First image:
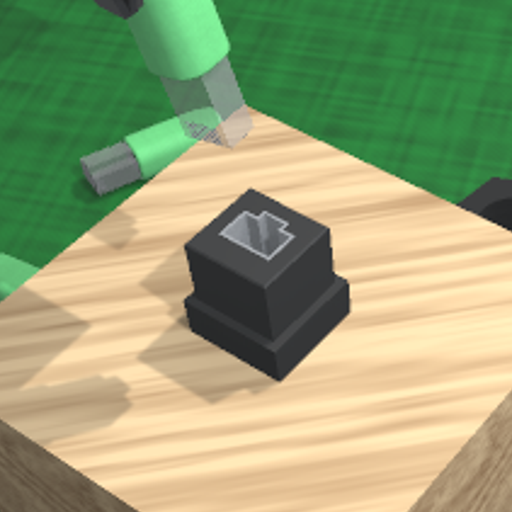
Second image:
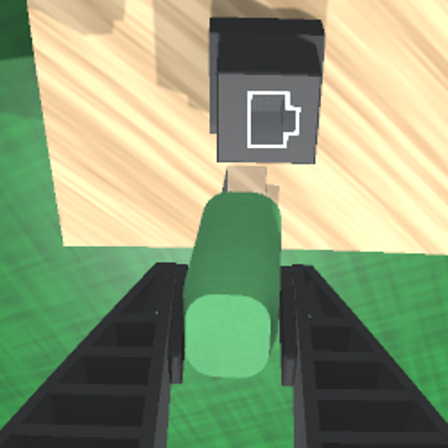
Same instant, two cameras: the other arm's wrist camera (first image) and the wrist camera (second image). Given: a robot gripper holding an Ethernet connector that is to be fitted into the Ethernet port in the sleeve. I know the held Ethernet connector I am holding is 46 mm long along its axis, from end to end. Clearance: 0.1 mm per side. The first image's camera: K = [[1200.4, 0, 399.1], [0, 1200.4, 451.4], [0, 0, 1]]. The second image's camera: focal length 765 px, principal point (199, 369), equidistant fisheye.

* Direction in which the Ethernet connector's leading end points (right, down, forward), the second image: [0.10, -0.56, 0.82]
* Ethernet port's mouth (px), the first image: (256, 235)
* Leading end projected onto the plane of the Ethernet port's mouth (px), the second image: (245, 118)
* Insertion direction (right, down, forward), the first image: [0.03, 0.59, 0.81]

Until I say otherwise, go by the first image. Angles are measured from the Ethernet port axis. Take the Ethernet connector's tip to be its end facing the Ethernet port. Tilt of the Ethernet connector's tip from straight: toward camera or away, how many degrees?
Toward, 7°
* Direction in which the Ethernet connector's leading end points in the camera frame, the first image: [0.24, 0.64, 0.73]
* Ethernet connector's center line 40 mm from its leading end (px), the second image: (230, 312)
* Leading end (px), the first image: (220, 132)
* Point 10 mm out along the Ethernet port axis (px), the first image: (250, 197)

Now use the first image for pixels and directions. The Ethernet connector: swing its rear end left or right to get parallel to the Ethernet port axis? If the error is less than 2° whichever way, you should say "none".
Right

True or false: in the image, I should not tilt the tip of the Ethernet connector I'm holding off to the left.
False
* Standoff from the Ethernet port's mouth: 28.6 mm
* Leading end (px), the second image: (246, 196)
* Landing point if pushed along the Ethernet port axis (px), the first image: (241, 247)
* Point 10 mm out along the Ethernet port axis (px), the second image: (269, 144)
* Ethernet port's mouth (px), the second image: (267, 120)

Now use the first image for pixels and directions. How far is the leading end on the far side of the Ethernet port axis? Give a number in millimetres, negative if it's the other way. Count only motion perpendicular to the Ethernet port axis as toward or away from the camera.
-2.8

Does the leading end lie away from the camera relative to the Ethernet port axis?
No
